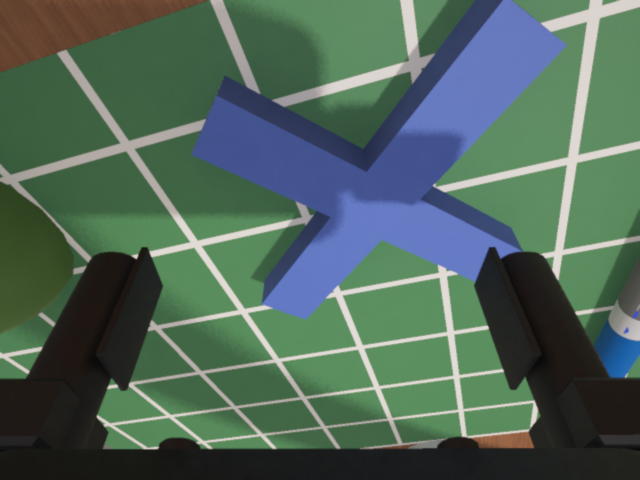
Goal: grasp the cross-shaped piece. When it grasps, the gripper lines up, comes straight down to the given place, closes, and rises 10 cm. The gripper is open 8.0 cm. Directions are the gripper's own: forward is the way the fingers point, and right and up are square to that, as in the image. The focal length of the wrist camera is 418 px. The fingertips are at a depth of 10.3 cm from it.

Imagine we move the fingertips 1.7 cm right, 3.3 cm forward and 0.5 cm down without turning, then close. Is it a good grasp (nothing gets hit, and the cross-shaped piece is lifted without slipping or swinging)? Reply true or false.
true
